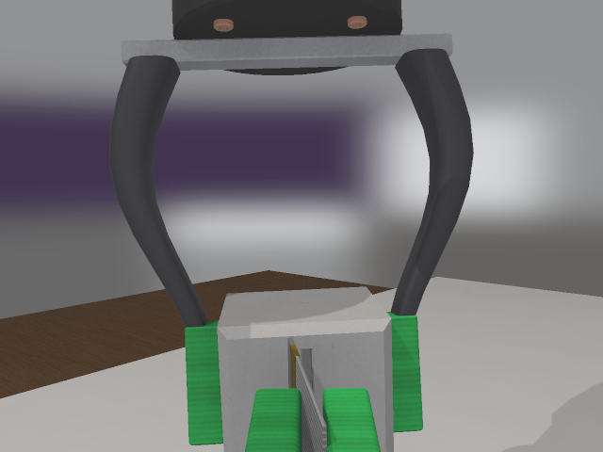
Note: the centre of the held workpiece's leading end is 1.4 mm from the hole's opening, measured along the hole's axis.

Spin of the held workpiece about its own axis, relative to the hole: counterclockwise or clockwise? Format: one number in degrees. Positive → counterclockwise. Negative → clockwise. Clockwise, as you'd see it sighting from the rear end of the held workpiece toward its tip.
-1
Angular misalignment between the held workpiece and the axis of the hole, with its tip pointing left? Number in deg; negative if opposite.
+6
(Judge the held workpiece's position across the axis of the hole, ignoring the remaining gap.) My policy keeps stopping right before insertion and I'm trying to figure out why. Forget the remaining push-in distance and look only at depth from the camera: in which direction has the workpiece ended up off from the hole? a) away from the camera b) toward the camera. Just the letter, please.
b
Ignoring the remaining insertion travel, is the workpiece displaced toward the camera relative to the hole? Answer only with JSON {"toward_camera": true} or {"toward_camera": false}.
{"toward_camera": true}
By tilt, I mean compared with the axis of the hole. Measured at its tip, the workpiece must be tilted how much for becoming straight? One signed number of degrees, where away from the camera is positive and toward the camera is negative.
+7°
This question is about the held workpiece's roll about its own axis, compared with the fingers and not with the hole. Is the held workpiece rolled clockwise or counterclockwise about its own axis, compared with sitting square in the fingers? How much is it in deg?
0°
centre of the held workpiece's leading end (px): (291, 384)
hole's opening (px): (308, 399)
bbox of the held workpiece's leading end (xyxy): [287, 337, 294, 428]
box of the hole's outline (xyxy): [301, 349, 315, 448]
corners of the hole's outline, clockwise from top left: (301, 350), (311, 349), (315, 447), (305, 448)
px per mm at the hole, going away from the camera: 3.9
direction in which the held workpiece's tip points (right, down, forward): [-0.18, -0.22, 0.96]
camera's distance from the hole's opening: 14.7 cm
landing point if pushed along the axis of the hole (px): (290, 381)
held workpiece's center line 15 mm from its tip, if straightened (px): (294, 410)
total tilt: 9°
